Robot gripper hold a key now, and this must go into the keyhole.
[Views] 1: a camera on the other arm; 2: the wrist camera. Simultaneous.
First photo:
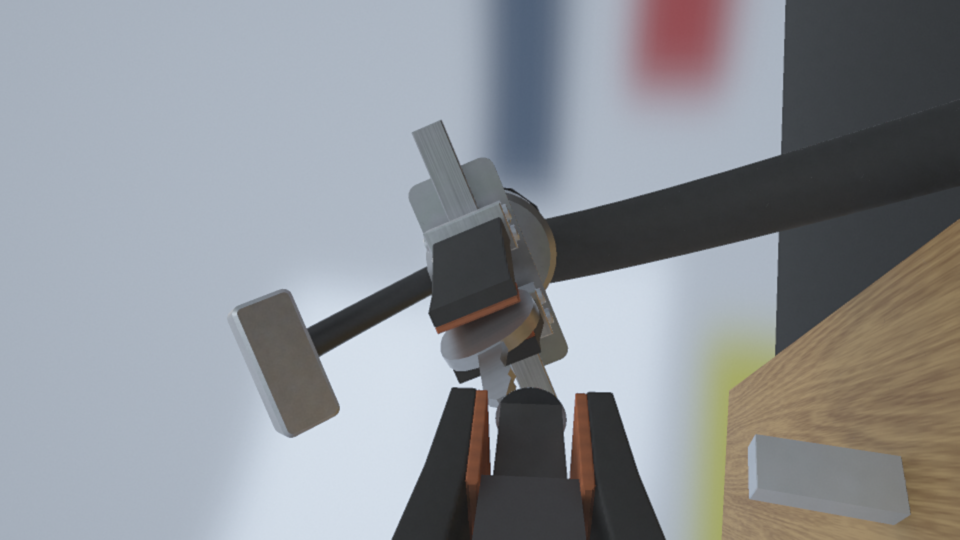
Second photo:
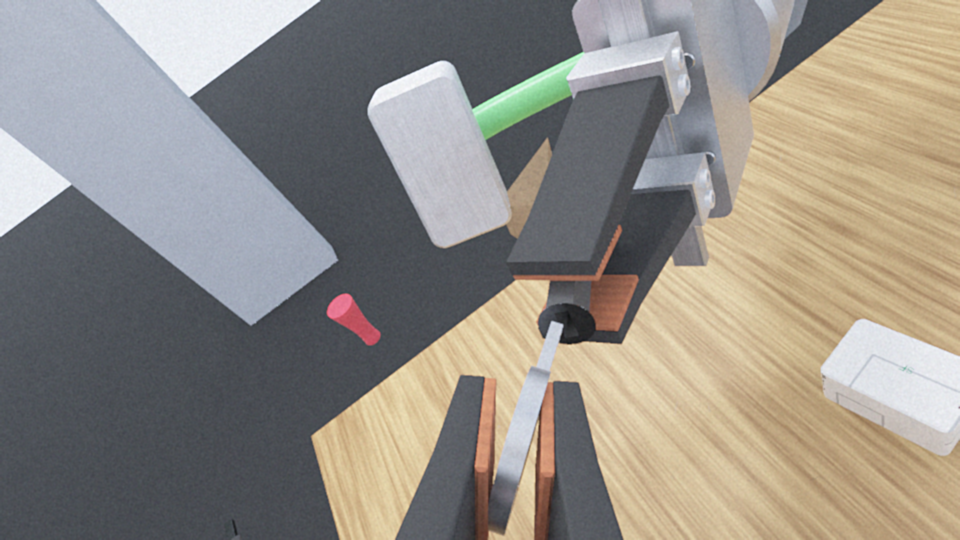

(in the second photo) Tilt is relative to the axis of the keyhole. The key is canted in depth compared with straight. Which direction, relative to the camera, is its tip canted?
Away from the camera

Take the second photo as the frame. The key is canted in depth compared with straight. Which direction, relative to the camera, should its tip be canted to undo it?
Toward the camera

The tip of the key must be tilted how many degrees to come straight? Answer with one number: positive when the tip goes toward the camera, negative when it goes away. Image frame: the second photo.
+7°

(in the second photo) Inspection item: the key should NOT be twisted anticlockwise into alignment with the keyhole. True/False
False

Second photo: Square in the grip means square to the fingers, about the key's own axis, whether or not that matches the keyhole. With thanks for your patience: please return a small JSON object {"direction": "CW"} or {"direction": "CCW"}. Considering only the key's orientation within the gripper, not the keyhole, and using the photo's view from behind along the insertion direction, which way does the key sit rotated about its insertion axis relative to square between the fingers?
{"direction": "CW"}

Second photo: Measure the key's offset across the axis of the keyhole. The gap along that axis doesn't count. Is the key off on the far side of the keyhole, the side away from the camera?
No

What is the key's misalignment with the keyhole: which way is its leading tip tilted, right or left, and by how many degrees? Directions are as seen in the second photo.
Right, 6 degrees

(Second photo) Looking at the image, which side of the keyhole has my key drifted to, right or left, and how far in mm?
Left, 2.1 mm
